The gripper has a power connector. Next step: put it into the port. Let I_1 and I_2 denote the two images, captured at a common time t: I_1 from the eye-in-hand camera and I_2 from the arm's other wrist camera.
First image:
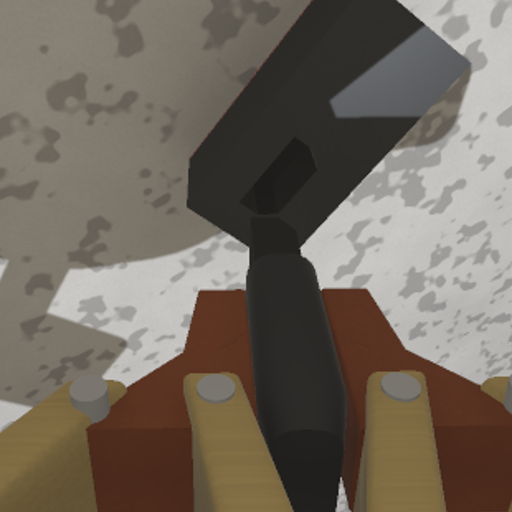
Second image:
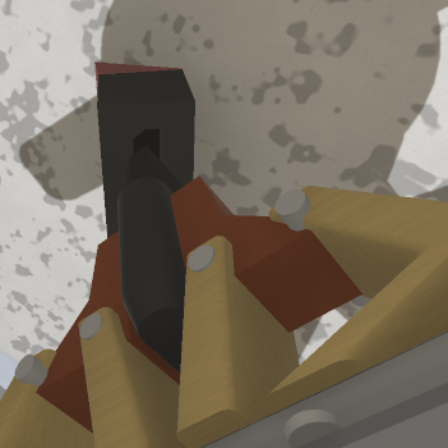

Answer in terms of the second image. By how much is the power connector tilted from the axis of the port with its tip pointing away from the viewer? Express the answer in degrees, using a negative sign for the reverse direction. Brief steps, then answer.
If it were straight, the power connector would be seen about 31° from end-on
It's seen about 31° from end-on
Its rear end leans 31 - 31 = 0°
Final answer: 0

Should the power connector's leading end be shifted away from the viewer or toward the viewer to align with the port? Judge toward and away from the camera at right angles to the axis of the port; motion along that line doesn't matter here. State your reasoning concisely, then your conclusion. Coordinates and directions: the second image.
The second image: tip at x=156, y=180, port at x=149, y=158
The first image: tip at x=271, y=259, port at x=281, y=181
Let g be the gap along the axis, d the offset away from the second image's camera, and s the offset to the right in the second image
s ≈ 0.9 mm
In the second image it looks 5.5 mm out along the axis: 0.48 g + 0.88 d - 0.01 s = 5.5
In the first image it looks 13.9 mm out along the axis: 0.43 g - 0.64 d - 0.64 s = 13.9
Solving: g = 23.7 mm, d = -6.7 mm
Final answer: away

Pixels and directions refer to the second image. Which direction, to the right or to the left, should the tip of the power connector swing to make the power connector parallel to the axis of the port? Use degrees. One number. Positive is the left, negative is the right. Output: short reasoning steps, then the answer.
Tip at x=156, y=180
30 mm back along its center line: x=170, y=259
If it were straight, that would be at x=169, y=261
The difference has a component of 1.2 px to the right
At about 5.24 px/mm, that's 1.2 / 5.24 = 0.2 mm
Its rear end leans asin(0.2 / 30) = 0° that way
Final answer: 0

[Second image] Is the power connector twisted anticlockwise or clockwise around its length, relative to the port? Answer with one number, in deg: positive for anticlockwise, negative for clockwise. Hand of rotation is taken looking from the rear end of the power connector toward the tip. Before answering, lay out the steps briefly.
Across its tip, its midline runs from x=142, y=190 to x=170, y=170
Matched to the port, that would run from x=138, y=181 to x=173, y=179
So it's rolled about 37° anticlockwise
Final answer: 37
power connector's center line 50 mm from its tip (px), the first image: x=302, y=476
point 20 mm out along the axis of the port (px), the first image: x=292, y=225
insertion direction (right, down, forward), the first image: [0.01, -0.48, 0.87]
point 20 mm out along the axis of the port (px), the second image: x=154, y=196
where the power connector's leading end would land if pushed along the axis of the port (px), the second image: x=149, y=137
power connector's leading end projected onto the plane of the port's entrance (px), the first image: x=261, y=203

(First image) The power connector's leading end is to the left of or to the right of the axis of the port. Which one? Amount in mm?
left, 5.3 mm

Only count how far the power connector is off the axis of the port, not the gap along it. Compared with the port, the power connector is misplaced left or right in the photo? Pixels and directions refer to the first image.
Left
